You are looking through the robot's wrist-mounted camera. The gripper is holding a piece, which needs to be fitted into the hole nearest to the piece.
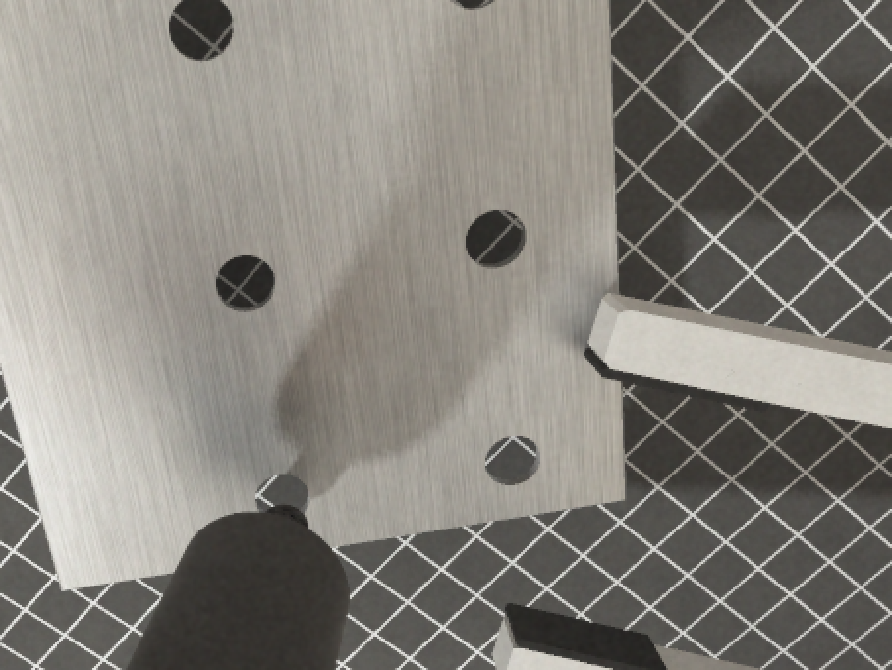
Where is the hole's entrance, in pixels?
[282, 498]
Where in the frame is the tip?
[285, 524]
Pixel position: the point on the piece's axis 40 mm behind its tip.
[244, 639]
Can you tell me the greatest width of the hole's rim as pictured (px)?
55 px
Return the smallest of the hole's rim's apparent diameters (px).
47 px
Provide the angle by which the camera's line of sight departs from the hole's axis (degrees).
30 degrees
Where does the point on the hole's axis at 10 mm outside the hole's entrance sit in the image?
[287, 523]
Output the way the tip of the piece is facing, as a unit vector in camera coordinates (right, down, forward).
[0.26, -0.35, 0.90]
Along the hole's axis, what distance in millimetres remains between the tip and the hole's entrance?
7 mm
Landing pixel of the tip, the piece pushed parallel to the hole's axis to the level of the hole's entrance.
[282, 506]
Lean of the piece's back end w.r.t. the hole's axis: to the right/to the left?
left
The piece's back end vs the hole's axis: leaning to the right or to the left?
left
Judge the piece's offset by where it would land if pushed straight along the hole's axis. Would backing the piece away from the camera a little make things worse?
Yes
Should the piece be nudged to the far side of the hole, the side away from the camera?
No
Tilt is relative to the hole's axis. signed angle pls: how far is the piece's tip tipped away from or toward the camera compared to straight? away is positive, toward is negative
+4°
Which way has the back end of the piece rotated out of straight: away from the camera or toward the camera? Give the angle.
Toward the camera, 4°
